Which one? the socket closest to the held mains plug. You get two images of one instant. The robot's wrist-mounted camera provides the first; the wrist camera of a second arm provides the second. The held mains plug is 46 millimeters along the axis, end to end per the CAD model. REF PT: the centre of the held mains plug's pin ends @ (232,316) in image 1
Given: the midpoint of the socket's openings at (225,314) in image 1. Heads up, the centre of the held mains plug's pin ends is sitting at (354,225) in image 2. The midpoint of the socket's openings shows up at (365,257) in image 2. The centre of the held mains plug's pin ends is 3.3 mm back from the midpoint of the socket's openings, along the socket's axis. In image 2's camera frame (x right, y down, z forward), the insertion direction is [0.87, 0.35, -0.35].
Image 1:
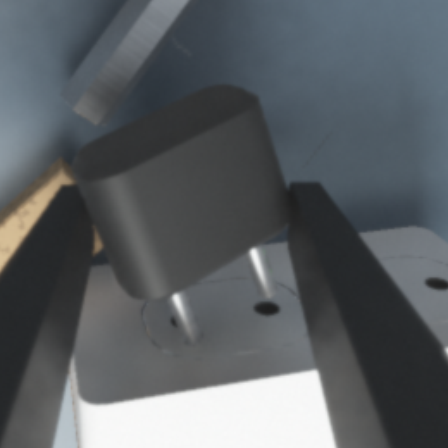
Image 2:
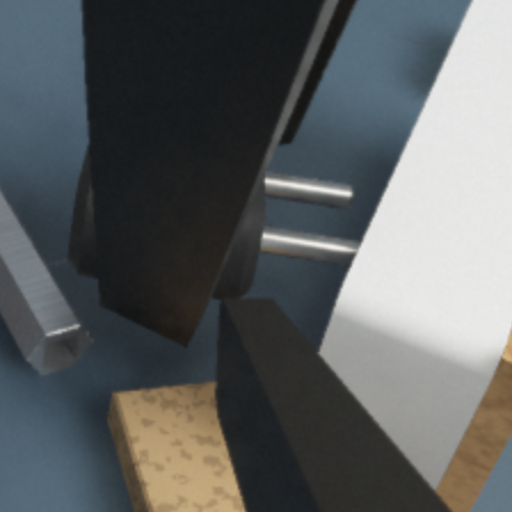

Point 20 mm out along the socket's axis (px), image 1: (225,230)
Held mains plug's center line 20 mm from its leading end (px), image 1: (203,235)
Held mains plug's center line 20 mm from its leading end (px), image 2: (234,205)
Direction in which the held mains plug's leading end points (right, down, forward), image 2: [0.98, 0.15, -0.14]
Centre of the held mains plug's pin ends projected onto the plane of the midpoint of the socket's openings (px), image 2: (374,233)
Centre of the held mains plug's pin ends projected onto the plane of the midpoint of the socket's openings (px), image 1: (232,330)
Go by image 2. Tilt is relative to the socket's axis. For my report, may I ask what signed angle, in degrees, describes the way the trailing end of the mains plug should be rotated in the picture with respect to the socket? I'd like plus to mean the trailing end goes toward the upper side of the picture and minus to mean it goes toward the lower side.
+12°
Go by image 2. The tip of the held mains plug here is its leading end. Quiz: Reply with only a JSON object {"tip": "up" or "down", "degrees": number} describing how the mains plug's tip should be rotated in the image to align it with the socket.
{"tip": "down", "degrees": 12}
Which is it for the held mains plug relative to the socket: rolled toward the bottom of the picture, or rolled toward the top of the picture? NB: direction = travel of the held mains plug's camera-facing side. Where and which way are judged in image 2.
Up
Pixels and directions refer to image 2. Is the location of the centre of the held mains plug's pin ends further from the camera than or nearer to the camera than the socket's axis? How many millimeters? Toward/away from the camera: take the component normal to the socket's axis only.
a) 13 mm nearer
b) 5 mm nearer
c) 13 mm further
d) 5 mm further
b
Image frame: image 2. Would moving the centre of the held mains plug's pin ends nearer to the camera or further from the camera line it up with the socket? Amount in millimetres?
Further, 5 mm
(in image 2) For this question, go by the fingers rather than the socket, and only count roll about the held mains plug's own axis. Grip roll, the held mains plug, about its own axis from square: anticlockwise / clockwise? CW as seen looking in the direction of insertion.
Anticlockwise
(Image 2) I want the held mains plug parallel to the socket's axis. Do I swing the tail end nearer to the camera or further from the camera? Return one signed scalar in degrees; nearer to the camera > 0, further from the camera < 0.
-13
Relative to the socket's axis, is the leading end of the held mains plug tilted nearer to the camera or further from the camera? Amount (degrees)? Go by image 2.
Further, 13 deg
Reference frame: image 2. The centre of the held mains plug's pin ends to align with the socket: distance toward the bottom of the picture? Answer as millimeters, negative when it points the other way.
4
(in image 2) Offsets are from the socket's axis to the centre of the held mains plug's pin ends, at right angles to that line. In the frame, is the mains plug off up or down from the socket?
up
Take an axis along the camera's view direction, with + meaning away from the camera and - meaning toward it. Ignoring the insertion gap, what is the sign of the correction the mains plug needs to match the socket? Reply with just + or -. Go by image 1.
+
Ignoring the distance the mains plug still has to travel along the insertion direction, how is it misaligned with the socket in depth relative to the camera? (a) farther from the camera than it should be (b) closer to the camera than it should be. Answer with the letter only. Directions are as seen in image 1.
b
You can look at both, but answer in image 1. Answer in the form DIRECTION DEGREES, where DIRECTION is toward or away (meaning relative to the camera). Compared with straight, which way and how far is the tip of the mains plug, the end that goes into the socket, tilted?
away 4
